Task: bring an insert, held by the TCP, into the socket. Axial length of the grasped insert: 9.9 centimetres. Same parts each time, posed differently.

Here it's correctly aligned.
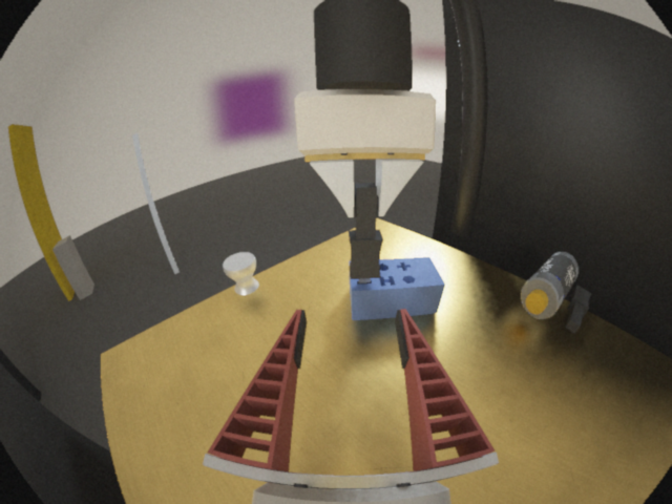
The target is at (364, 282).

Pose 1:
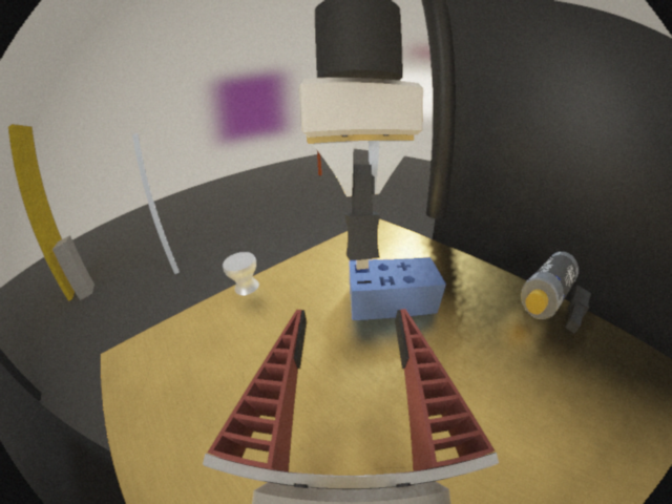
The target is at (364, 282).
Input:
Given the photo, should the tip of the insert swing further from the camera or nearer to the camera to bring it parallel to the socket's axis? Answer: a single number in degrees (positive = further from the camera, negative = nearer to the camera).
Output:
15
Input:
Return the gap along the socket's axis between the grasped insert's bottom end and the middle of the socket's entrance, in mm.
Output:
14.6 mm

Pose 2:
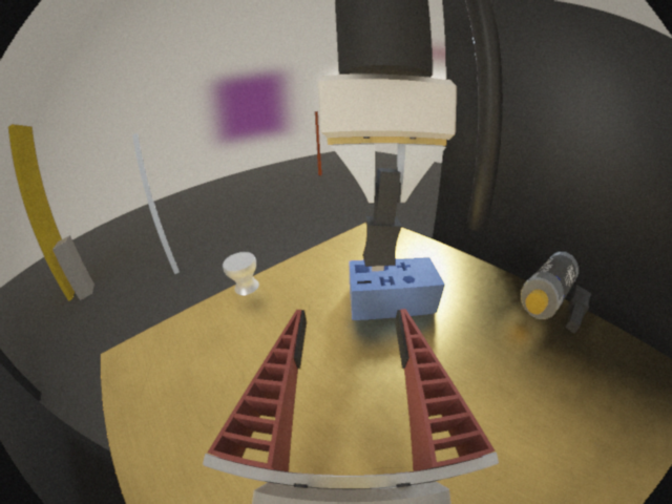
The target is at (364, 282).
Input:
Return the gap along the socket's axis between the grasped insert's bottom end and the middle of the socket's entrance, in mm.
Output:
12.2 mm

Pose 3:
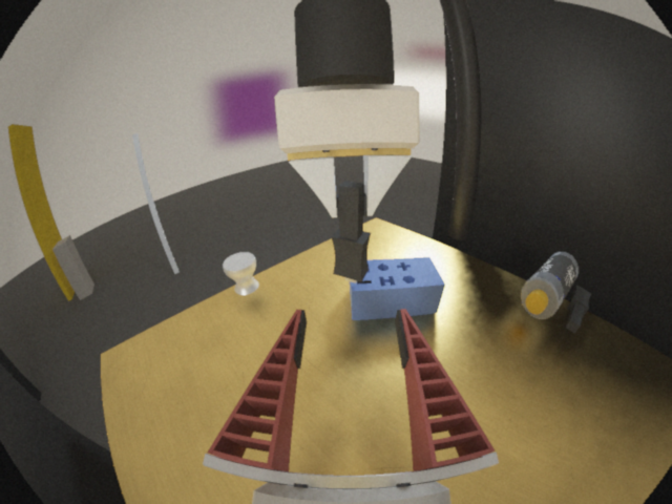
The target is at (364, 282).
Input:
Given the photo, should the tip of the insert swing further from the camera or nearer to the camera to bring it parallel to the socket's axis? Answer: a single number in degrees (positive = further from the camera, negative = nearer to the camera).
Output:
-3
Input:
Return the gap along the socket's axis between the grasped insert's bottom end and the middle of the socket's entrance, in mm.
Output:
3.1 mm

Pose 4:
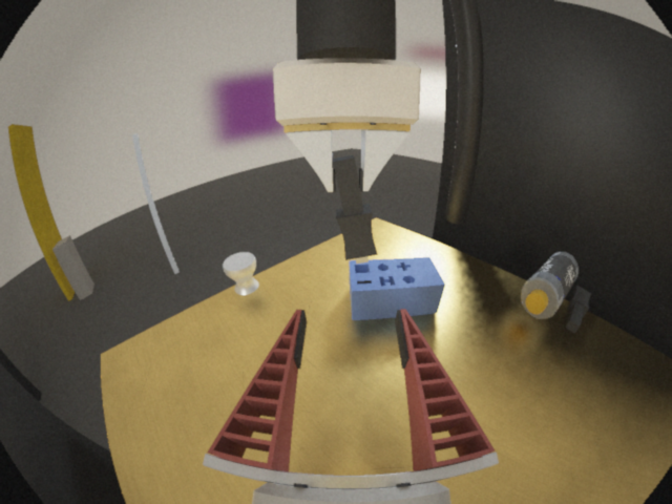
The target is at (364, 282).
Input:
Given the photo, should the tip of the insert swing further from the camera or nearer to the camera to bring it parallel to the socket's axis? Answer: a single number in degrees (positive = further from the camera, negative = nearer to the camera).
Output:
-1
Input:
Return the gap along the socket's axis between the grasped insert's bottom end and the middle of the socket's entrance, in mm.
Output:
23.9 mm

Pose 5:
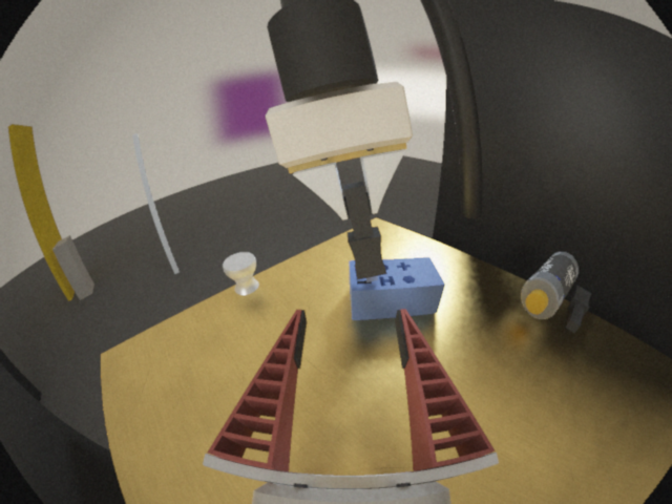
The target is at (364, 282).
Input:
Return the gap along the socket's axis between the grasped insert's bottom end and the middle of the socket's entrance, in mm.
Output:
1.7 mm
